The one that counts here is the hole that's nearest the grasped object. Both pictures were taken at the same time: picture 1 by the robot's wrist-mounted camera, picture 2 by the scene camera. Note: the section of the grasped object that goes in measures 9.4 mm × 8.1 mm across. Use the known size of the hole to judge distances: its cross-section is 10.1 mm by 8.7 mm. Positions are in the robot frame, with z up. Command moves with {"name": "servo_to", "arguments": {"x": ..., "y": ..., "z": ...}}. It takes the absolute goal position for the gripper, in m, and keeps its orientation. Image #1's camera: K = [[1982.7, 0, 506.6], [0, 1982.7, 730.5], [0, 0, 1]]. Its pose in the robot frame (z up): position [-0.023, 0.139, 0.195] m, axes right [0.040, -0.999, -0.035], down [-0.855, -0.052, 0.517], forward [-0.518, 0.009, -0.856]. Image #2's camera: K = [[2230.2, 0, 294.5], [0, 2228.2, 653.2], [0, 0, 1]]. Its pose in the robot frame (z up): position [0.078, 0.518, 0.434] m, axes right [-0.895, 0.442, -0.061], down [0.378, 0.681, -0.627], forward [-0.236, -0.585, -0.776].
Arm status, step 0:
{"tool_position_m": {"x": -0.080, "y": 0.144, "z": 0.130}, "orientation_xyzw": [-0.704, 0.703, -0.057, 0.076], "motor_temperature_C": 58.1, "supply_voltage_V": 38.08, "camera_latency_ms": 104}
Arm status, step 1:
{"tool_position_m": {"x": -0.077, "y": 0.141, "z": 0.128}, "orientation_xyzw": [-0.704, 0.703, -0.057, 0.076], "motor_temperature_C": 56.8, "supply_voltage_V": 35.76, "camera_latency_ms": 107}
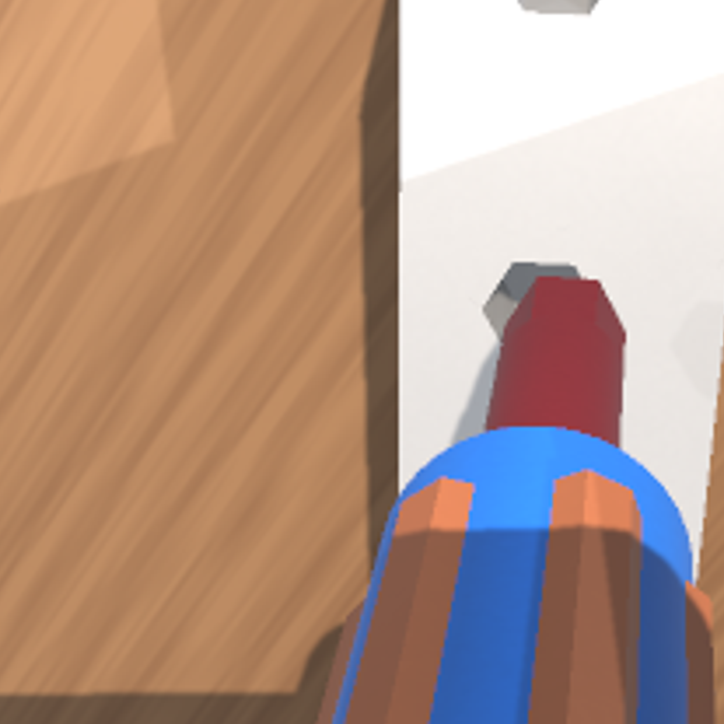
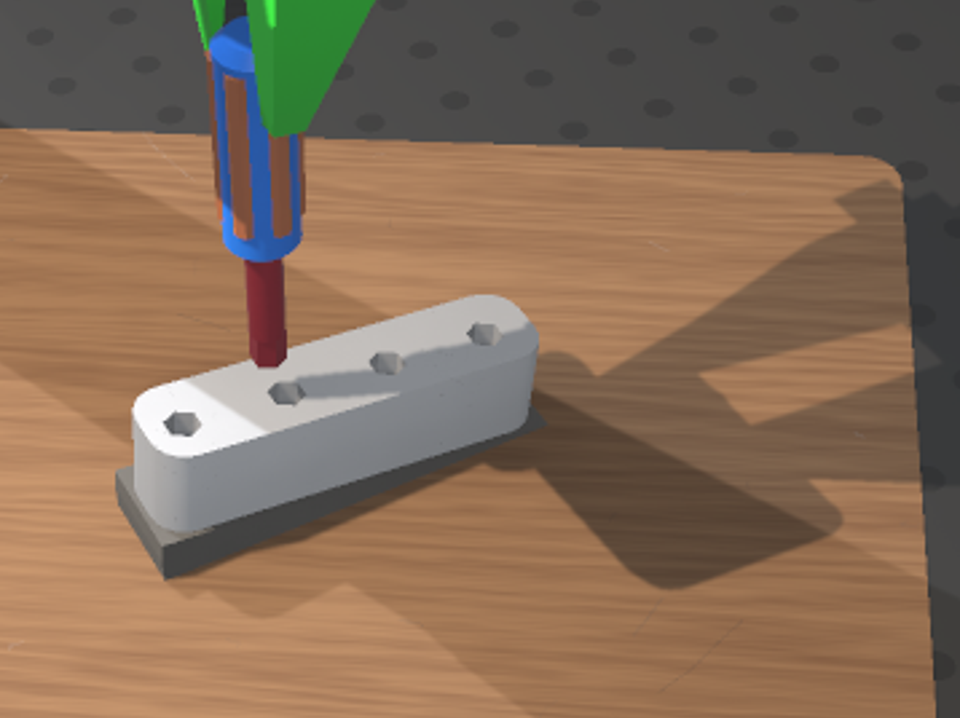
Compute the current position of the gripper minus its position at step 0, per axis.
{"x": 0.003, "y": -0.003, "z": -0.002}

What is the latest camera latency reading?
107 ms

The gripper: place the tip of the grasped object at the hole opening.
{"name": "servo_to", "arguments": {"x": -0.080, "y": 0.143, "z": 0.116}}

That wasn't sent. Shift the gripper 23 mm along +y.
{"name": "servo_to", "arguments": {"x": -0.077, "y": 0.164, "z": 0.128}}
